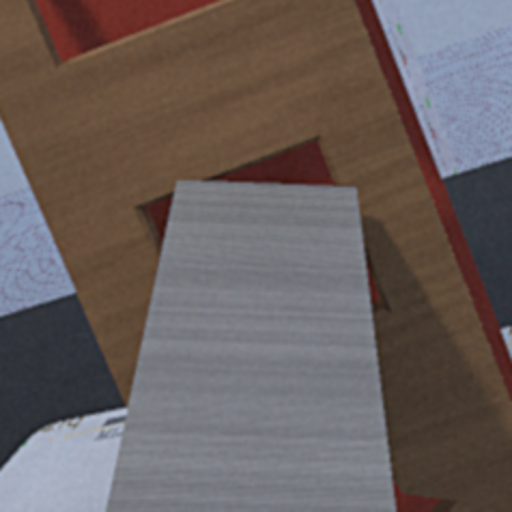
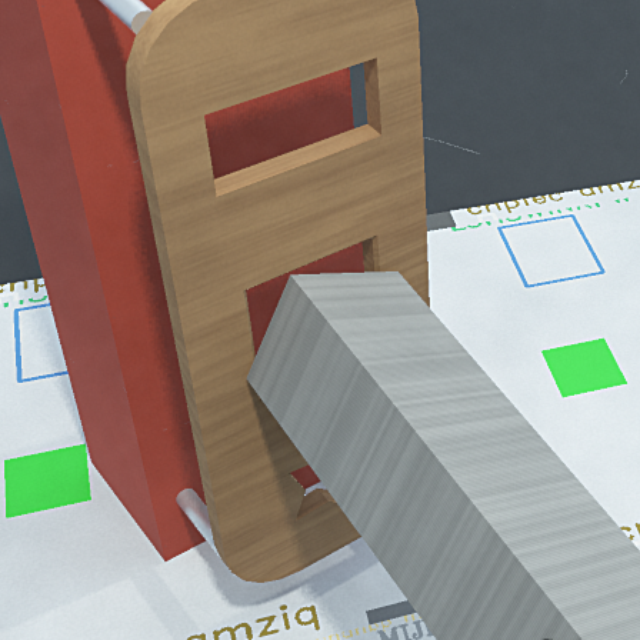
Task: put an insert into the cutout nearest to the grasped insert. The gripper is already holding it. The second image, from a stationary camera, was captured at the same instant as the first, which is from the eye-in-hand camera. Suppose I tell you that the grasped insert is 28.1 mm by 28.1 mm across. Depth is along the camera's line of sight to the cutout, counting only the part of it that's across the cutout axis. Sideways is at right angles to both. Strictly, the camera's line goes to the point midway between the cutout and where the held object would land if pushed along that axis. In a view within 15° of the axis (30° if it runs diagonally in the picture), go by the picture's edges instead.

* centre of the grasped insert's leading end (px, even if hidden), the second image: (322, 322)

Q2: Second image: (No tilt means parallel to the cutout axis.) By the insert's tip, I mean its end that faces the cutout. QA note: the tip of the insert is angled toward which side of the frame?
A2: Right

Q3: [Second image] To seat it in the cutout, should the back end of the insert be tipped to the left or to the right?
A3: right

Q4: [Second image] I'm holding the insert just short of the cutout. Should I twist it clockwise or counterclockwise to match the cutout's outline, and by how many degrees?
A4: Counterclockwise, 24 degrees.

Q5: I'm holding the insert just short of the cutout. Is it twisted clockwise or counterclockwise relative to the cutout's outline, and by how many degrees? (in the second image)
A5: Clockwise, 24 degrees.
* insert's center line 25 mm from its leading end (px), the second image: (380, 395)
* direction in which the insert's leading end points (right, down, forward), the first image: [-0.02, -0.25, 0.97]
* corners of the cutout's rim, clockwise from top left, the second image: (247, 292), (374, 239), (381, 341), (263, 397)
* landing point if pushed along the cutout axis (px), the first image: (263, 260)
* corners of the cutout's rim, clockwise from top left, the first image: (140, 209), (317, 141), (385, 310), (211, 377)

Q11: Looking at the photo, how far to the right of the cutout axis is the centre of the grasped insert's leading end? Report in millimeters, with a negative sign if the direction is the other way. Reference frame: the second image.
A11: -0.1
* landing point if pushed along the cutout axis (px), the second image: (318, 318)
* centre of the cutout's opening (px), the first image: (263, 260)
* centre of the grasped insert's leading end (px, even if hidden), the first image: (263, 264)
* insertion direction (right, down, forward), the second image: [-0.67, -0.50, 0.55]
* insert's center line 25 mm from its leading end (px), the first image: (259, 343)
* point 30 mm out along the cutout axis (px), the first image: (259, 335)
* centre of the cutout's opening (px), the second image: (318, 318)
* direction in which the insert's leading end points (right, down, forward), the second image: [-0.63, -0.59, 0.51]

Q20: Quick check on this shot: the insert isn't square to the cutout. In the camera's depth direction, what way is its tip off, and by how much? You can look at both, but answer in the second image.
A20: Toward the camera, 4°

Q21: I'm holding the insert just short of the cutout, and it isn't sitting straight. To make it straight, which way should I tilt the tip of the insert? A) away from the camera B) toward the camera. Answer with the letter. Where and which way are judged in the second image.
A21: A
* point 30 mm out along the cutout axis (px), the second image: (393, 394)
